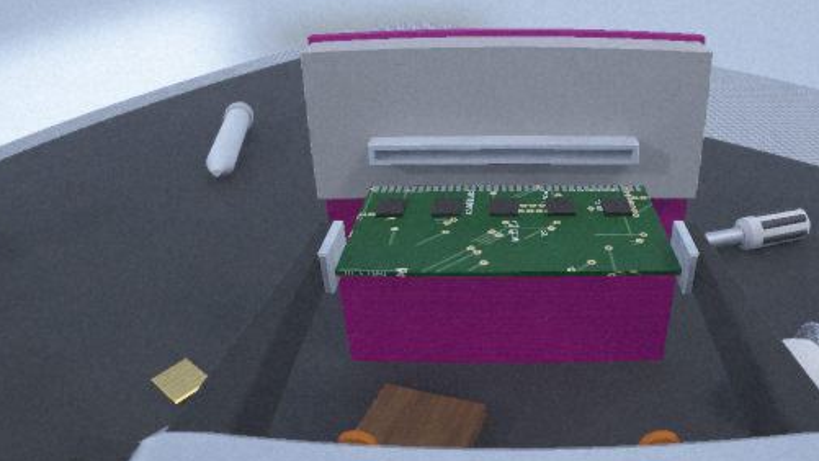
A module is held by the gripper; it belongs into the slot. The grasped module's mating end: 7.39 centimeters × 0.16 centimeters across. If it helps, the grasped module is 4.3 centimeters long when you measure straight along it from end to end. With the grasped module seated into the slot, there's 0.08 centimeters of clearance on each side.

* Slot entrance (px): (503, 154)
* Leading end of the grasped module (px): (507, 187)
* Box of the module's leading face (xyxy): [376, 185, 637, 191]
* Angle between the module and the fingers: 0°
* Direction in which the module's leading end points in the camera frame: [-0.01, -0.47, 0.88]
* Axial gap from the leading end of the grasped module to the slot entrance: 15.7 mm
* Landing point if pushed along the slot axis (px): (507, 165)
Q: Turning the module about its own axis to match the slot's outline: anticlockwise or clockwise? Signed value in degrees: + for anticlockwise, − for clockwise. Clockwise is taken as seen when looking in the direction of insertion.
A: 0
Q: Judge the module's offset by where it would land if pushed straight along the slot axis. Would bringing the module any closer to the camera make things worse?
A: No
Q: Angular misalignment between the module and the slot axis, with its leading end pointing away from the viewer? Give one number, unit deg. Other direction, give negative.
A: 0
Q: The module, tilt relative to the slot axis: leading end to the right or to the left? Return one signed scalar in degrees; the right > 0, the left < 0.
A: 0
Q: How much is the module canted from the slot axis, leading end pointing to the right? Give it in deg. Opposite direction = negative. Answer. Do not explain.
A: 0
